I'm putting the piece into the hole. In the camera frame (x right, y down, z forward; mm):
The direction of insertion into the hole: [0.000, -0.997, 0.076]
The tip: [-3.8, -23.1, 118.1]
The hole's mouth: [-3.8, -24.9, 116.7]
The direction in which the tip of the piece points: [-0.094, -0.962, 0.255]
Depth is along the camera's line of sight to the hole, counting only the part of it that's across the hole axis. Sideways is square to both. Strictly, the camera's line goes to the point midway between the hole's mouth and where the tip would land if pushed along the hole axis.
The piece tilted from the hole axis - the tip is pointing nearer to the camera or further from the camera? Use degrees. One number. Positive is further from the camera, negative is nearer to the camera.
11

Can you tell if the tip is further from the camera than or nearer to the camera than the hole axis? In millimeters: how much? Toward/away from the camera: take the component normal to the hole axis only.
2 mm further

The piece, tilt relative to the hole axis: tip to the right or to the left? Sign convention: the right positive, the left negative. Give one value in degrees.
-5
